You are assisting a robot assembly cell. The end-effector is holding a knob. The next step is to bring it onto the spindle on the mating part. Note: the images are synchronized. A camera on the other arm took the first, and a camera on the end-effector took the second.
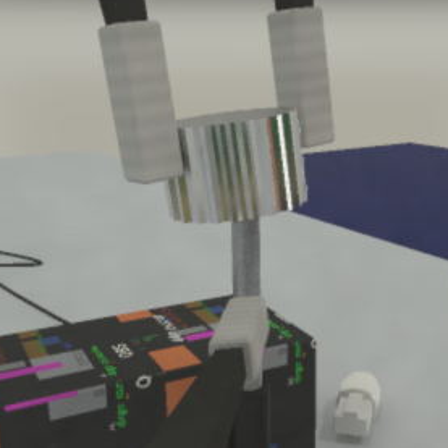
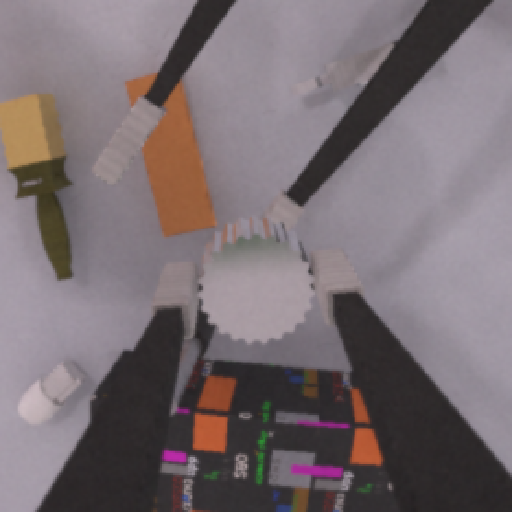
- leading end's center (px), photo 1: (238, 206)
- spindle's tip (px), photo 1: (245, 219)
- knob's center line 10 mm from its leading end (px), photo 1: (230, 146)
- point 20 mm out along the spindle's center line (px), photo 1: (243, 133)
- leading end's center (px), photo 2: (254, 267)
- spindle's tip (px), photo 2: (164, 405)
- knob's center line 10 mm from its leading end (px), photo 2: (255, 282)
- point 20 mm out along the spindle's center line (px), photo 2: (146, 443)
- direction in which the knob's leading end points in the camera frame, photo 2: [0.05, -0.25, 0.97]
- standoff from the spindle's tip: 14 mm
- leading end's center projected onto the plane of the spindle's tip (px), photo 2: (258, 252)
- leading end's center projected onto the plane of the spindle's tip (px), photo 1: (240, 283)
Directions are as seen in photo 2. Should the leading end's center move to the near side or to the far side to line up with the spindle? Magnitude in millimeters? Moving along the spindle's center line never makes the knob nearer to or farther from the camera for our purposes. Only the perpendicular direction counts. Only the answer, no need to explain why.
far side, 47 mm
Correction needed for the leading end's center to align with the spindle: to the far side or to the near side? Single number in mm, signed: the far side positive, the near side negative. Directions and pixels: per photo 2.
+47
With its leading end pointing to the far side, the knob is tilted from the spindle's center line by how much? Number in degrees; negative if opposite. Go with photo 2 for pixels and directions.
-1
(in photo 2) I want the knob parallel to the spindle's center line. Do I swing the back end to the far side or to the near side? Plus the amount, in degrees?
near side, 1°
